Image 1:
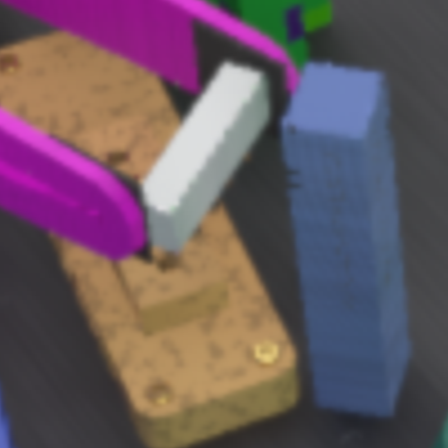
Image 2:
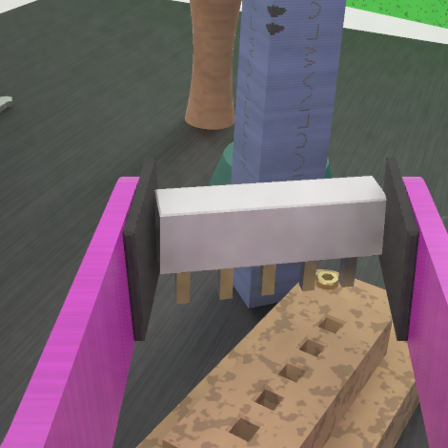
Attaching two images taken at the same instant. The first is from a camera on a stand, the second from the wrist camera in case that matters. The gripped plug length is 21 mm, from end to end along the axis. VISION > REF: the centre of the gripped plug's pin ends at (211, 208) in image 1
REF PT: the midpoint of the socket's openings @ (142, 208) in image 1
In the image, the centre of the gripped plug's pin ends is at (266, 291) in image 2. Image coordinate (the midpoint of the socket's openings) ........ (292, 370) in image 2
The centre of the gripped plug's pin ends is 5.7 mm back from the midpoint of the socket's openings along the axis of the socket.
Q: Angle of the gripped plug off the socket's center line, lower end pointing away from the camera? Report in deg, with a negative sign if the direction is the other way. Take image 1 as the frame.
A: -2
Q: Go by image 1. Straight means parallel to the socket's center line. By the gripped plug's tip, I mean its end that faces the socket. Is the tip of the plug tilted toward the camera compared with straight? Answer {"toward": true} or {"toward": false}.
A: {"toward": true}
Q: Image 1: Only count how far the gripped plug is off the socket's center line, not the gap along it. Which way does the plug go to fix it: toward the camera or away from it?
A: Away from the camera, 8 mm.
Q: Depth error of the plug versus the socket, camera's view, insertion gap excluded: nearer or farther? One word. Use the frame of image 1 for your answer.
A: nearer
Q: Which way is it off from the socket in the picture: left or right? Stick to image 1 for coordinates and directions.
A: Right
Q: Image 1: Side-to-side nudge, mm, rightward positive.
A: -14 mm
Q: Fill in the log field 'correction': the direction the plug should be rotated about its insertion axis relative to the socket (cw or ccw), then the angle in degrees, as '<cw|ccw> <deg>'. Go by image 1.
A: ccw 47
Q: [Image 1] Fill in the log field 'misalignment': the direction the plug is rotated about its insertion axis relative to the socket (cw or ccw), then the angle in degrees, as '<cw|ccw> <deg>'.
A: cw 47
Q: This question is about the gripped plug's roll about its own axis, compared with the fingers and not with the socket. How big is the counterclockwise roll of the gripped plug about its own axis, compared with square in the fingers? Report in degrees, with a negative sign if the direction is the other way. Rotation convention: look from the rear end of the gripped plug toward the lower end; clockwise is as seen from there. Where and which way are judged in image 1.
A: 14
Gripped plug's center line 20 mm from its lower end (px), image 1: (199, 140)
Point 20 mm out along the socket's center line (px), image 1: (130, 144)
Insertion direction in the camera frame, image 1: [0.00, 0.64, 0.77]
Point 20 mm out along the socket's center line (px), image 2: (302, 275)
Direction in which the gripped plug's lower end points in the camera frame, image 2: [-0.06, 0.89, 0.45]
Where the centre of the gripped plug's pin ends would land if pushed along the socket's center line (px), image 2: (264, 315)
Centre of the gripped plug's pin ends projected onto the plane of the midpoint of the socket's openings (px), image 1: (214, 226)
